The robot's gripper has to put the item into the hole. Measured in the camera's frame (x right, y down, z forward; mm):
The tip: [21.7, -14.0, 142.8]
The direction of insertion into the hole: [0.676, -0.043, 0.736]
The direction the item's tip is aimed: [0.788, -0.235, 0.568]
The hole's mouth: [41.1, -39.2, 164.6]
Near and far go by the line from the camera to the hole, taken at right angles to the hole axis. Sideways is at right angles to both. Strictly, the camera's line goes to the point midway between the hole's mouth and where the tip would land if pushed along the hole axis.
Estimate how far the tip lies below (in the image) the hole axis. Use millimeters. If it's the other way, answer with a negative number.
23.0

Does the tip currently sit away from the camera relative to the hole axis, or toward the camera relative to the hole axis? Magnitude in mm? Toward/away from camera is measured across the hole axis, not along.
toward, 6.3 mm

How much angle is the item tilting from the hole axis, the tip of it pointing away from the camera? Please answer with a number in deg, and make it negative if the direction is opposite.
-8

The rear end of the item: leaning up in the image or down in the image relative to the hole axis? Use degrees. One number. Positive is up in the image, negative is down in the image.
-14
